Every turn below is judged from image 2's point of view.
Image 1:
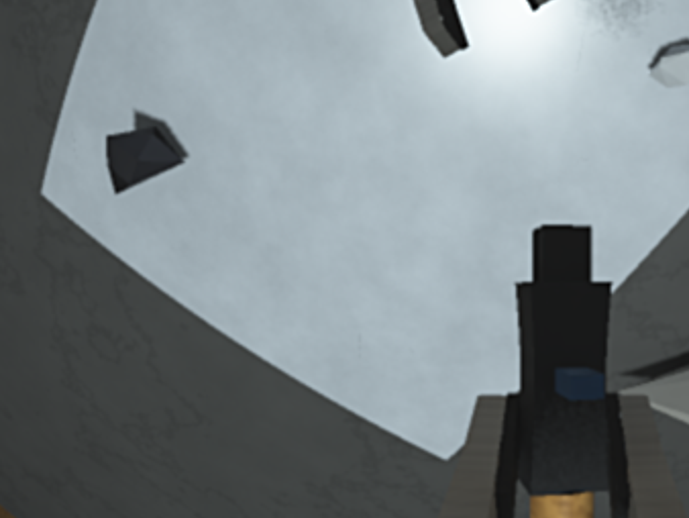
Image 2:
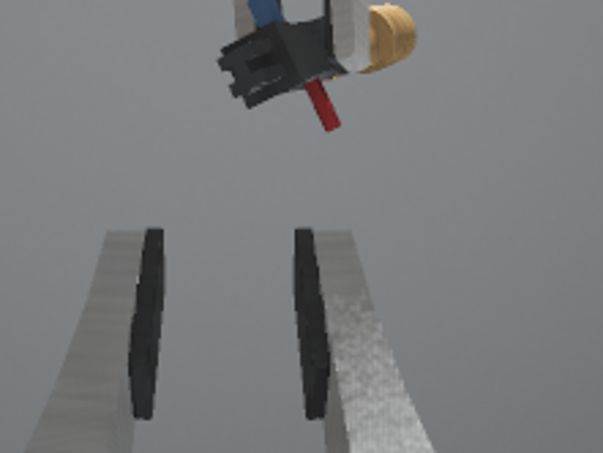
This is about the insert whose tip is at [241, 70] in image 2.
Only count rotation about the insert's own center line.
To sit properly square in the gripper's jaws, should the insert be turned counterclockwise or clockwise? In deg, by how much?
14° clockwise
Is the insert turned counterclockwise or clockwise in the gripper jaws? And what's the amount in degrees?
14° counterclockwise
